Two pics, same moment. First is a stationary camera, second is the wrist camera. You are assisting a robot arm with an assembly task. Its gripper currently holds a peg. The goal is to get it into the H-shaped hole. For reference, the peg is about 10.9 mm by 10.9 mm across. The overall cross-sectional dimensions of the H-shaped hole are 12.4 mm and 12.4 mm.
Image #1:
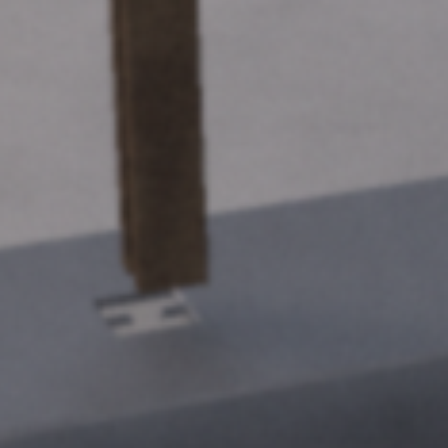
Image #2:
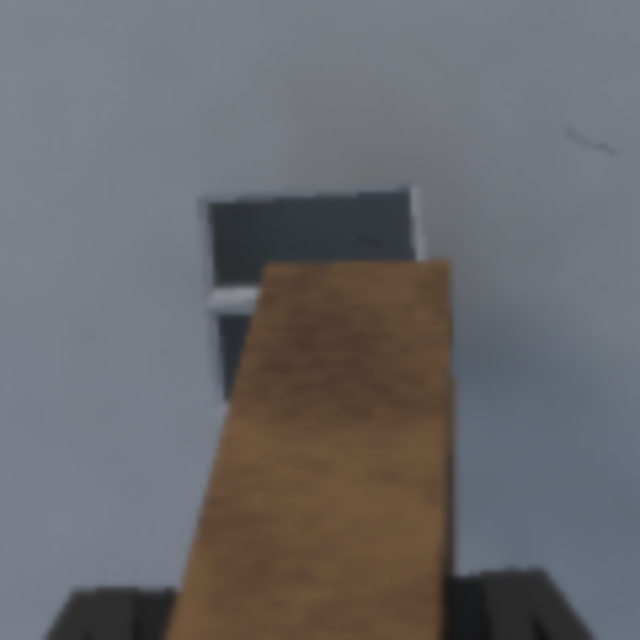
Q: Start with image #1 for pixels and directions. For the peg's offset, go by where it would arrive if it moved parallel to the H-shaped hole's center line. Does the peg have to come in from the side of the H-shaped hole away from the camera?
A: No

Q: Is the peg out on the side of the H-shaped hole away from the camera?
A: No

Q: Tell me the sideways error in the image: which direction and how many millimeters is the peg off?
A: Right, 3.3 mm

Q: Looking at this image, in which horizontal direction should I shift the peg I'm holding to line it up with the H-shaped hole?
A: To the left.

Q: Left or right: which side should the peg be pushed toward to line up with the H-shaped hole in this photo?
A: left
